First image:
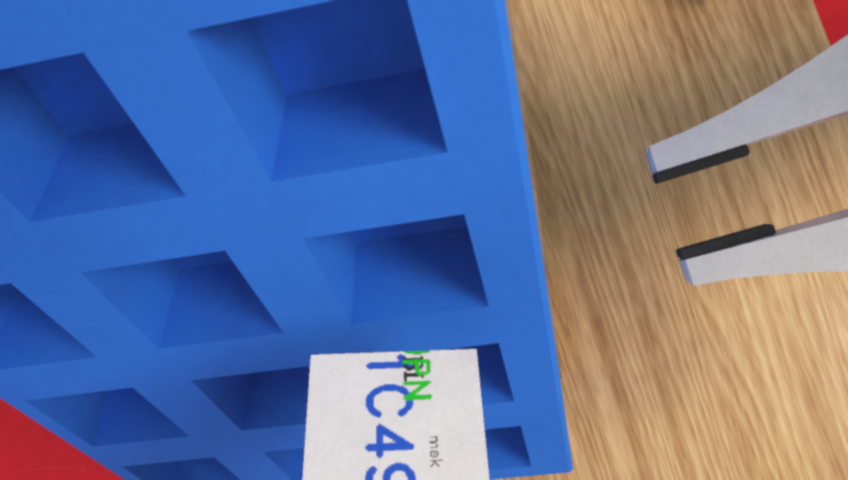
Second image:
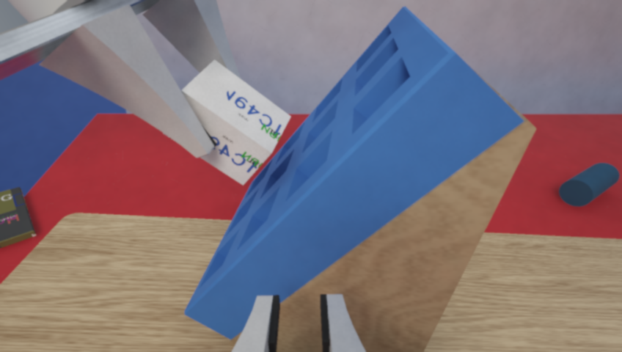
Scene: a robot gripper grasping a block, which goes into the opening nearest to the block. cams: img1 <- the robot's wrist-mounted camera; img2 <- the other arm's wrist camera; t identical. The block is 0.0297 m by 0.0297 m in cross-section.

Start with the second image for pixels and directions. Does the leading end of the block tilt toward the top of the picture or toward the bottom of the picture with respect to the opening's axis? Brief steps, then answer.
Leading end at (267, 150)
30 mm back along its center line: (215, 114)
If it were straight, that would be at (216, 113)
The difference has a component of 1.7 px toward the bottom of the picture
At about 2.09 px/mm, that's 1.7 / 2.09 = 0.8 mm
Its tail end leans asin(0.8 / 30) = 2° that way, so its leading end points toward the top of the picture
Answer: up

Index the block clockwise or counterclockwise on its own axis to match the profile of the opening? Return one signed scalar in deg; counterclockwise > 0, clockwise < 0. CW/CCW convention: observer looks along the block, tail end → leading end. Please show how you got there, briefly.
Across its leading end, its midline runs from (253, 166) to (282, 133)
Matched to the opening, that would run from (252, 169) to (283, 130)
So it's rolled about 12° clockwise
Answer: 12

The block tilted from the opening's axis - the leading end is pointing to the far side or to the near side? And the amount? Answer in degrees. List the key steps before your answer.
If it were straight, the block would be seen about 85° from end-on
It's seen about 84° from end-on
Its tail end leans 85 - 84 = 1° to the near side, so its leading end points to the far side
Answer: 1° to the far side

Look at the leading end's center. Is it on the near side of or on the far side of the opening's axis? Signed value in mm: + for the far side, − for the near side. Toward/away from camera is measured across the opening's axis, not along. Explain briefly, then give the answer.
The second image: leading end at (267, 150), opening at (309, 164)
The first image: leading end at (396, 389), opening at (402, 274)
Let g be the gap along the axis, d the offset away from the second image's camera, and s the offset downward in the second image
s ≈ 7.0 mm
In the second image it looks 21.3 mm out along the axis: 0.98 g + 0.22 d - 0.01 s = 21.3
In the first image it looks -0.8 mm across the axis (right is positive): -0.71 d + 0.7 s = -0.8
Solving: g = 20.0 mm, d = 8.0 mm
Answer: 8.0
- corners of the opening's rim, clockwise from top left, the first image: (303, 238), (464, 214), (488, 306), (351, 323)
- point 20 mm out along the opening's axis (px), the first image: (401, 362)
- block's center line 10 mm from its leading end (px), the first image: (397, 438)
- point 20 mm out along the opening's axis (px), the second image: (277, 140)
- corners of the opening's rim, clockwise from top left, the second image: (332, 130), (326, 160), (285, 201), (296, 168)
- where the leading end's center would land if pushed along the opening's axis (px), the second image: (298, 173)
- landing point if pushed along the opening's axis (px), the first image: (397, 304)
